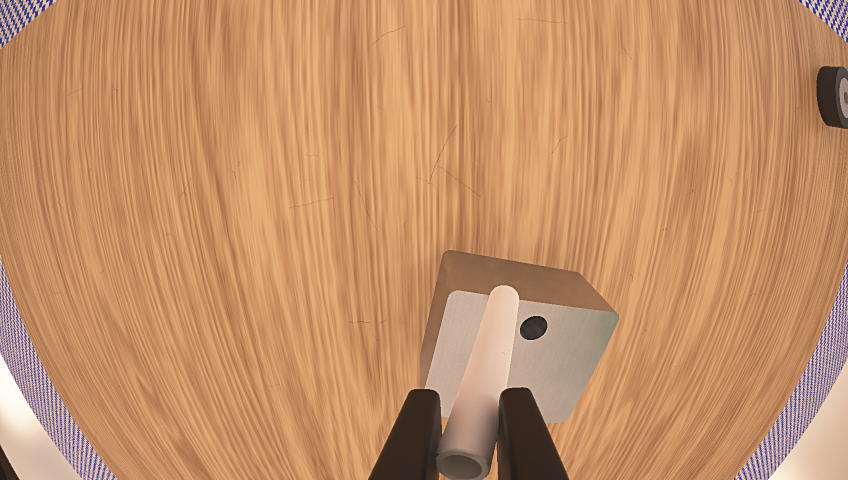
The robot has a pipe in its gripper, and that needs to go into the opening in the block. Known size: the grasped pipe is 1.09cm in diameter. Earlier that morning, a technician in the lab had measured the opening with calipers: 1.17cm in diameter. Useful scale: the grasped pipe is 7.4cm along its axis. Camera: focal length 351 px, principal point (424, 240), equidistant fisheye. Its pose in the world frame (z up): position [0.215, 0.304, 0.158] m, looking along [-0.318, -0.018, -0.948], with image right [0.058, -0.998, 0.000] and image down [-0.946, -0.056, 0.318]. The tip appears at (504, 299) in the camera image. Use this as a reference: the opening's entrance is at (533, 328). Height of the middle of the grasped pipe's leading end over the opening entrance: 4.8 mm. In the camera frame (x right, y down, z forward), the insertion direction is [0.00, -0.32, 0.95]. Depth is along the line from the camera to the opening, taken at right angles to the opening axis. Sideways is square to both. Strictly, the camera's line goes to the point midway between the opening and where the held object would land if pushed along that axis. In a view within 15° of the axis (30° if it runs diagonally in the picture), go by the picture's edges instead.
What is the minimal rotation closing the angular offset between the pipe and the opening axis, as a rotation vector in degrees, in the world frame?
[17, 0, 0]

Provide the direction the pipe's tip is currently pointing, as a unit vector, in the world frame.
[-0.01, -0.30, -0.95]

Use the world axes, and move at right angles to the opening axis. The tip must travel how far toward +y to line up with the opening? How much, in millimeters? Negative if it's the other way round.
-16.0

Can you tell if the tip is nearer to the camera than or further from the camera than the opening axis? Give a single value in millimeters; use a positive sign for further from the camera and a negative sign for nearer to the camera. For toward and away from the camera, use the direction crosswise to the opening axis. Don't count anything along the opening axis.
-21.6

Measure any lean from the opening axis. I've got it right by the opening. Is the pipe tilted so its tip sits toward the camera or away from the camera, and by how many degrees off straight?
Tip away from the camera, 10°

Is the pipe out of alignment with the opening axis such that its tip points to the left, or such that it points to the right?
right

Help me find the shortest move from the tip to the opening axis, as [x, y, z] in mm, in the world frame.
[-15.5, -16.0, 0.0]

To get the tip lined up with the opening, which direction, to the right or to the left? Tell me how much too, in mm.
5.5 mm right

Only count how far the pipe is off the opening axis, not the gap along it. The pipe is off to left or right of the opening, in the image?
Left
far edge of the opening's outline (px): (538, 338)
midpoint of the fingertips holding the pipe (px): (469, 418)
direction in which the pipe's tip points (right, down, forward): [0.30, -0.28, 0.91]
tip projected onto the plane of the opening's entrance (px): (501, 292)
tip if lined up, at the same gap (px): (537, 334)
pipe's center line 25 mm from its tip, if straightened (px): (520, 337)
